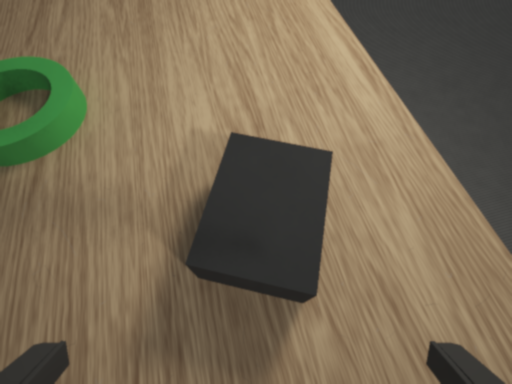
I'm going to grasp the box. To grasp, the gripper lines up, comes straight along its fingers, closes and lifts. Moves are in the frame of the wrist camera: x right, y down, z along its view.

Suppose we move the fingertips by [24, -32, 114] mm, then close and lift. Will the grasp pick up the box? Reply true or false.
false

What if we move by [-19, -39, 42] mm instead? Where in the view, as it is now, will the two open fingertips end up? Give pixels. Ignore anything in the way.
[91, 212] and [328, 214]

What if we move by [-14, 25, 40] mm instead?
[100, 353] and [340, 353]

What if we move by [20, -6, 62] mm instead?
[187, 270] and [390, 271]

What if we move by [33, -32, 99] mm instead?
[221, 215] and [382, 216]
